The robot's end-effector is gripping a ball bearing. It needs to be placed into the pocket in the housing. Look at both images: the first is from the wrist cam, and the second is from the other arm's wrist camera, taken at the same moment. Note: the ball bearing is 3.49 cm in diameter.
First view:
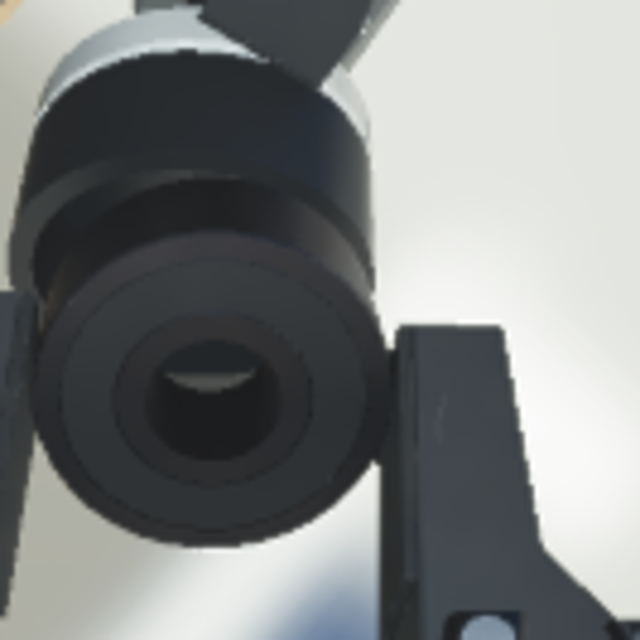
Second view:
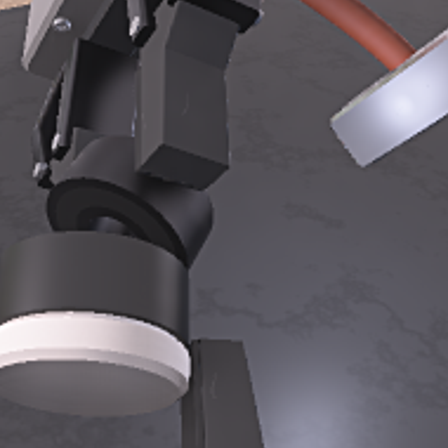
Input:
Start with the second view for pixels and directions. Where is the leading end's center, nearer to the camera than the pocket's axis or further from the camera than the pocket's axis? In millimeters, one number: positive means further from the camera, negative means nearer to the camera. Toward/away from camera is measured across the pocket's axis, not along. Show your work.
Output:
The second view: leading end at [114, 239], pocket at [91, 280]
The first view: leading end at [209, 334], pocket at [189, 282]
Let g be the gap along the axis, d the offset away from the second view's camera, and s the offset to the right in the second view
s ≈ 4.4 mm
In the second view it looks 9.3 mm out along the axis: 0.9 g - 0.44 d + 0.01 s = 9.3
In the first view it looks 2.6 mm across the axis (right is positive): -0.93 d + 0.37 s = 2.6
Solving: g = 9.8 mm, d = -1.0 mm
Answer: -1.0
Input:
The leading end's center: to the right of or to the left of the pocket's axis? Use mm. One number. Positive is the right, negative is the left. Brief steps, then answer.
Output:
Leading end at [114, 239], pocket at [91, 280]
Gap along the axis ≈ 9.8 mm
Pushed straight in, it lands at [112, 279]
Its miss has a component of 20.9 px to the right
Scale that way ≈ 4.74 px/mm
Offset = 20.9 / 4.74 = 4.4 mm
Answer: +4.4
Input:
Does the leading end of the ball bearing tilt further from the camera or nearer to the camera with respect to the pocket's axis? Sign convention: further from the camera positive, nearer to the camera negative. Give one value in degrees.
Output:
-8
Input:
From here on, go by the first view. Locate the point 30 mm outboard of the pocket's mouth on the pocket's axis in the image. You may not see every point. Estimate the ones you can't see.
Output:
[167, 516]
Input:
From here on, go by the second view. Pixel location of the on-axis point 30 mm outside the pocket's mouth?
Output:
[99, 165]
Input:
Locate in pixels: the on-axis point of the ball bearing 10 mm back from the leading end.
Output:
[135, 208]
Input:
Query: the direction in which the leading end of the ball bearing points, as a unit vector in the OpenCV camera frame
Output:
[-0.50, 0.69, -0.52]
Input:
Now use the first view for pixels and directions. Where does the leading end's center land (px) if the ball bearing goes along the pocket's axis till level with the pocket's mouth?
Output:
[215, 263]
